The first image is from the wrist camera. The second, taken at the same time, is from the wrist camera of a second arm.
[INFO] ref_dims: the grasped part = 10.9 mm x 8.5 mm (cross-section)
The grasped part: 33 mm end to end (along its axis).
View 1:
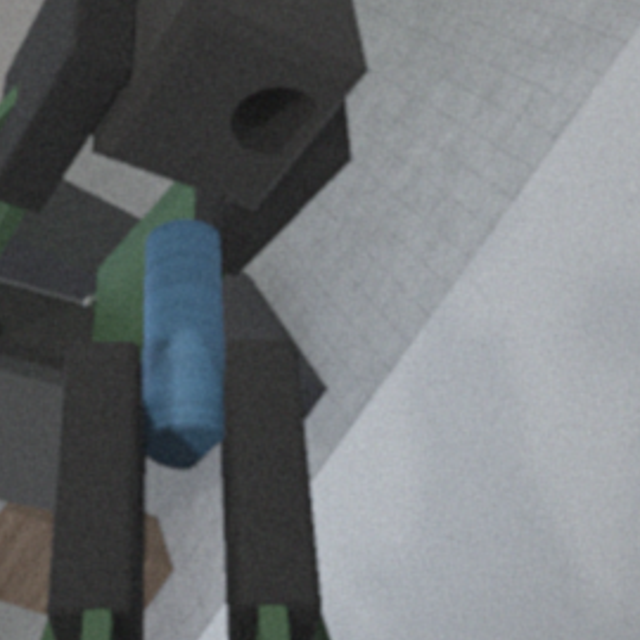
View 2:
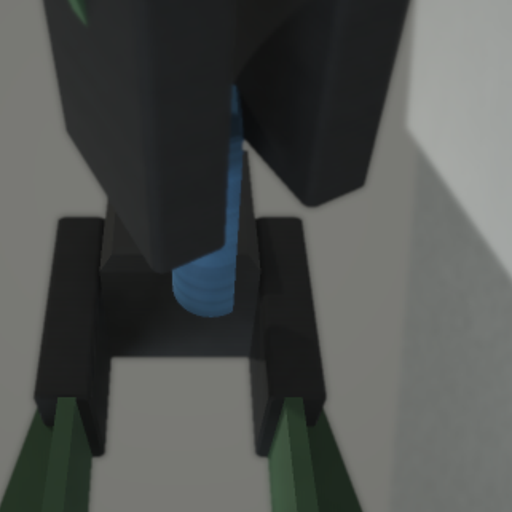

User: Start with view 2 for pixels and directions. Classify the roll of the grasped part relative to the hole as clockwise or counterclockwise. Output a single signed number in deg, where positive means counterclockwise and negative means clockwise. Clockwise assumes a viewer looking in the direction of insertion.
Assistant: 0
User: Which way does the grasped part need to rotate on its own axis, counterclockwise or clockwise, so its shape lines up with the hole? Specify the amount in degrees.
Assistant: 0°
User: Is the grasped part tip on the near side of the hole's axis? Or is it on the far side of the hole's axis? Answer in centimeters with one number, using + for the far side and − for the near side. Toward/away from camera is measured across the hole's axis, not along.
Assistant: -2.32
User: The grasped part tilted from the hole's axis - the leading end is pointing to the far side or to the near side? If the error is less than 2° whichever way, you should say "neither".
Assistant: neither
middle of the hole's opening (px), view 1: (275, 122)
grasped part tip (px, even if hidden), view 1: (184, 243)
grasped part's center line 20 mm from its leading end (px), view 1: (186, 359)
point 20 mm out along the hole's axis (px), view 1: (289, 239)
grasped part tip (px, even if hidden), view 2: (210, 287)
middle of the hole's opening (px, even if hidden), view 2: (212, 185)
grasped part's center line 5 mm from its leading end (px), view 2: (210, 265)
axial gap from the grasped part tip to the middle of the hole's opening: 0.27 cm
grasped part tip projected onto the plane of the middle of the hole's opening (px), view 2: (209, 297)
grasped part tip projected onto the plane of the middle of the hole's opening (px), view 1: (183, 229)
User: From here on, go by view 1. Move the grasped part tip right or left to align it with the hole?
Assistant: right
